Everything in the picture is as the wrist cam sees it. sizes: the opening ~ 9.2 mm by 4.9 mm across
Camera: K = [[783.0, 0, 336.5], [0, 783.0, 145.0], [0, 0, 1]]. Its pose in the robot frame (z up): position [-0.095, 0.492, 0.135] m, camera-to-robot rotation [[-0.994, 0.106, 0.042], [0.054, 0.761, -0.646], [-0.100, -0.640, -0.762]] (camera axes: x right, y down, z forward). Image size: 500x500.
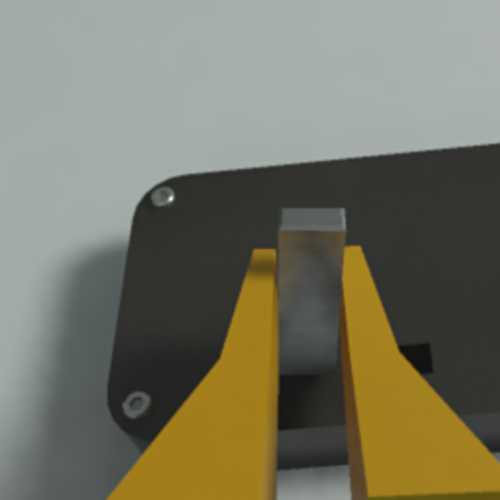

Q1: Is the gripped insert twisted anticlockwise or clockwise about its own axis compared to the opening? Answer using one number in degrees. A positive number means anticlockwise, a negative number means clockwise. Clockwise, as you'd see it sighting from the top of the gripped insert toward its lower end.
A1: 0
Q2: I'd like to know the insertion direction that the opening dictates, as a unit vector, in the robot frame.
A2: [0.00, 0.00, -1.00]
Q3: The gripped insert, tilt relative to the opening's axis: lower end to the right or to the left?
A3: Left
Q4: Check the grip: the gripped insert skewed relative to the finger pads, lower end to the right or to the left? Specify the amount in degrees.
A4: 2° left
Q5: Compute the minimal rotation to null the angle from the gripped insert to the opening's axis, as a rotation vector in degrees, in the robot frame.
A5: [-12, 9, 0]
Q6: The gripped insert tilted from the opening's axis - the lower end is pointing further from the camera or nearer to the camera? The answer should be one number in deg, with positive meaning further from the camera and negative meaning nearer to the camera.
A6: -11
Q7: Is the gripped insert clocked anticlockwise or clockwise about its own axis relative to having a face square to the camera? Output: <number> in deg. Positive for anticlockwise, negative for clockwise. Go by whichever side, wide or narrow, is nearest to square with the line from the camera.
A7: 2
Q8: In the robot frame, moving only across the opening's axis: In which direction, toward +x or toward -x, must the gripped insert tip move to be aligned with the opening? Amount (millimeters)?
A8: 14.3 mm -x
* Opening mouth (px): (400, 360)
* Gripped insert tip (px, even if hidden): (306, 364)
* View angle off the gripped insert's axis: 37°
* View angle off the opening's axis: 25°
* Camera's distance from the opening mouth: 12.5 cm
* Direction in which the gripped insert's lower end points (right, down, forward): [-0.05, 0.80, 0.60]
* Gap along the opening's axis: 2.3 mm
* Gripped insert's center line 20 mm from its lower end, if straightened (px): (286, 300)
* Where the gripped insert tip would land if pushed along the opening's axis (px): (308, 370)
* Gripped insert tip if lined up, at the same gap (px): (400, 353)
